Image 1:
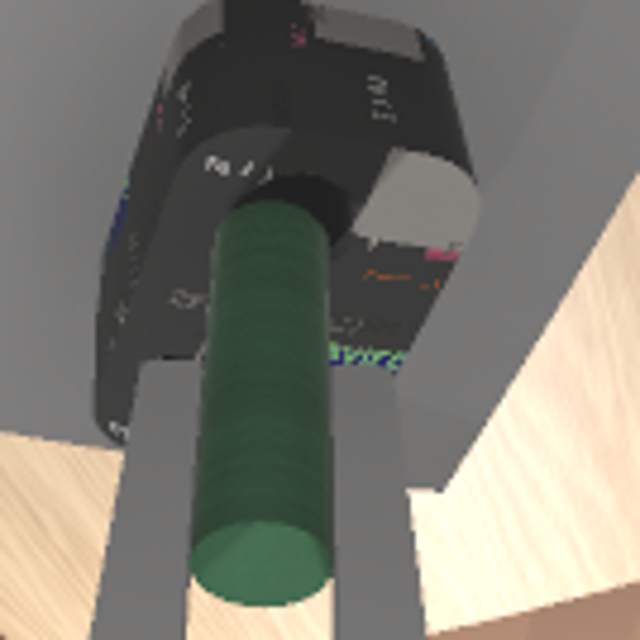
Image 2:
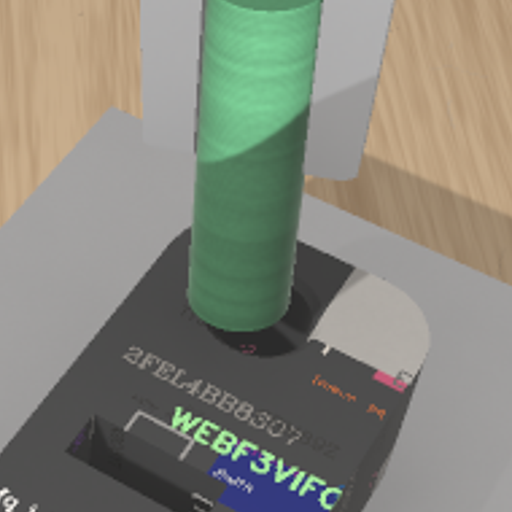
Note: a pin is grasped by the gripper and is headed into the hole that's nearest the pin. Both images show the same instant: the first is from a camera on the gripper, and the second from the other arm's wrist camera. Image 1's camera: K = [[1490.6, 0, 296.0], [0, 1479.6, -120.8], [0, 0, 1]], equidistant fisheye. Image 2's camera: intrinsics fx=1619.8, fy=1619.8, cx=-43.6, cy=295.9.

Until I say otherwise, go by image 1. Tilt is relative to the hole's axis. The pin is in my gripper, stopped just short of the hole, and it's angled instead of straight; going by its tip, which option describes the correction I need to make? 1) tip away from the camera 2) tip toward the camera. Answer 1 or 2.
2

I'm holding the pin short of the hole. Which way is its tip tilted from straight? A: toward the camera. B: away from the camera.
B

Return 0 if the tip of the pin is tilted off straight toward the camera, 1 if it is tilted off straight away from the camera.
1

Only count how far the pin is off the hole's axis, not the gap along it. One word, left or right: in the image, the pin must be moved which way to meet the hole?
right

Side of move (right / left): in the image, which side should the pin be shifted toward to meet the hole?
Right

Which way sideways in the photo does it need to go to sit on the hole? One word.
right

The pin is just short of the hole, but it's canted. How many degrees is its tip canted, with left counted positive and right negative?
-4°

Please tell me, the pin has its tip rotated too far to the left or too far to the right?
Too far to the right.
